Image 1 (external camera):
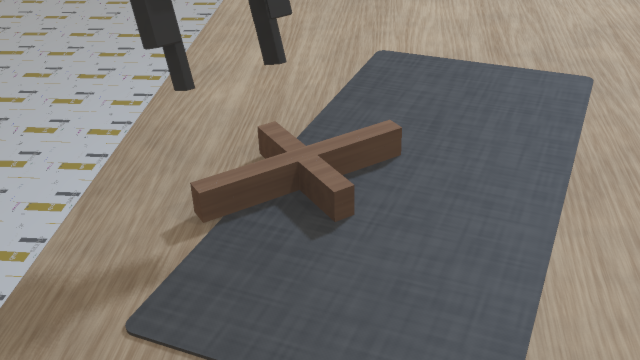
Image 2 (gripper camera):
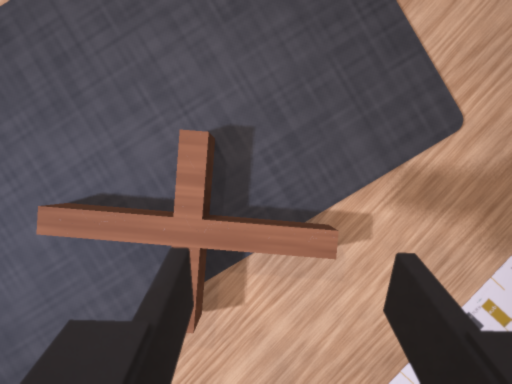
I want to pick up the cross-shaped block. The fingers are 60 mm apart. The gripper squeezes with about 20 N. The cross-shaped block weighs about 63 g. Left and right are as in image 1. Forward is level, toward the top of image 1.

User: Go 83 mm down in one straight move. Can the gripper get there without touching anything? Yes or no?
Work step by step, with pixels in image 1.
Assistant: Path of the gripper's tip: (231, 76) to (242, 185)
Height above the table: 99 mm to 16 mm
After 71 mm, a finger hits the cross-shaped block at (191, 184).
Answer: No
